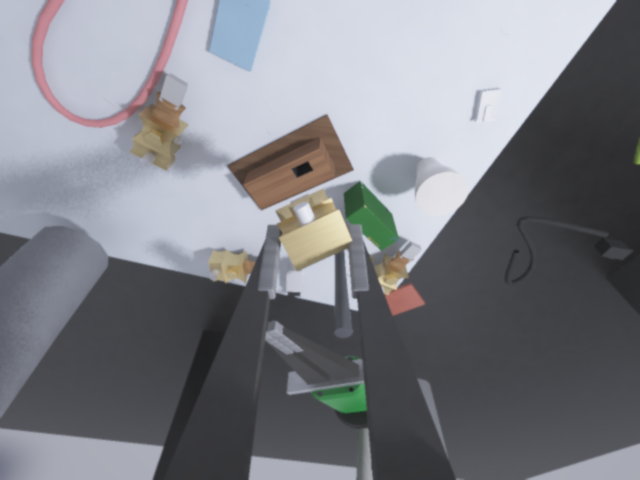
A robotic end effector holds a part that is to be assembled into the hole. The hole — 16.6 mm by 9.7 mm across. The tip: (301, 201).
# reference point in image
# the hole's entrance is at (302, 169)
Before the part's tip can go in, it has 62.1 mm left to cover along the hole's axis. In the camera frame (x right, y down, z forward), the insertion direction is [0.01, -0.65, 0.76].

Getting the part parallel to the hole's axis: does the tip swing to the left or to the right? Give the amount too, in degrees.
right, 8°
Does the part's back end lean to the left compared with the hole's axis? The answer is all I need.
no
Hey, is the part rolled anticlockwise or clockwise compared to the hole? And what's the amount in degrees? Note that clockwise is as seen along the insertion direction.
clockwise, 5°
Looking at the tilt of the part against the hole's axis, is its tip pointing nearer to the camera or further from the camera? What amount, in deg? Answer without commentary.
further, 20°
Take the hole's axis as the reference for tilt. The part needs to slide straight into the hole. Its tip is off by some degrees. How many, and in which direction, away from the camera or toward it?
20 degrees, away from the camera.
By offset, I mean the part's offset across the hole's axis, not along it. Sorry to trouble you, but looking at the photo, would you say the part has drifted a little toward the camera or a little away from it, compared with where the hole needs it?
toward
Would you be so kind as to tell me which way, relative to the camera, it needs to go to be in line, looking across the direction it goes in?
Away from the camera
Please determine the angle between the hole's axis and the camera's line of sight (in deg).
28°
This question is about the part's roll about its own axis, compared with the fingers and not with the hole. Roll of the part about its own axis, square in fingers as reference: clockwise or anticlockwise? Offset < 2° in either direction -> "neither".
anticlockwise
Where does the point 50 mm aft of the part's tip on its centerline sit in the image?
(310, 224)
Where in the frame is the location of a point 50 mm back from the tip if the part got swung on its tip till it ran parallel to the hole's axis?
(296, 247)
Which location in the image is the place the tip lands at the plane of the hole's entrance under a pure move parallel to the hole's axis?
(305, 162)
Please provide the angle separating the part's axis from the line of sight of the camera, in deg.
16°
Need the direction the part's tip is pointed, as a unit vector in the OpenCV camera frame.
[-0.16, -0.38, 0.91]
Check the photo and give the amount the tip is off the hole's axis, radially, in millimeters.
7.7 mm
